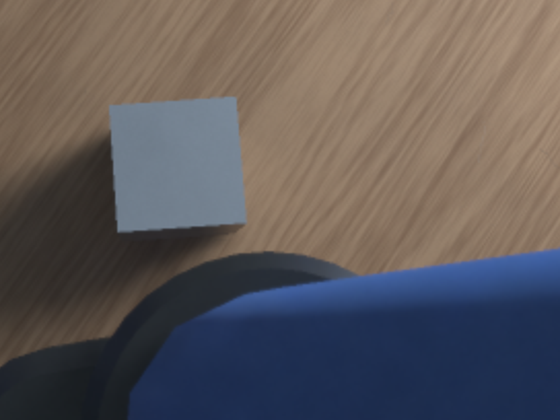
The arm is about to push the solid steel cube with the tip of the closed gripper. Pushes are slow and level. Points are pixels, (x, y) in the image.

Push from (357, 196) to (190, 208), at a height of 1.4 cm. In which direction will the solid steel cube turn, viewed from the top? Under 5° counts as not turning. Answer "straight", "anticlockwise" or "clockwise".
clockwise
